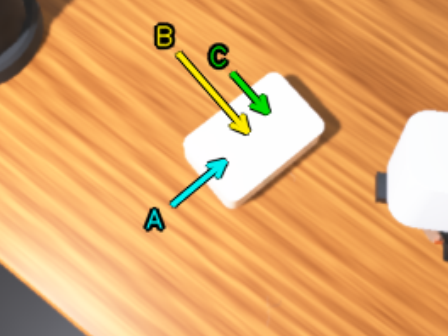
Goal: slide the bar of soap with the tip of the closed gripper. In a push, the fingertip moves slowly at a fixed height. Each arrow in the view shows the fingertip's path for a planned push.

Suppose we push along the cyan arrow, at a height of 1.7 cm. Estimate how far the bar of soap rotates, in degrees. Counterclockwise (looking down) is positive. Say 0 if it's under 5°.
0
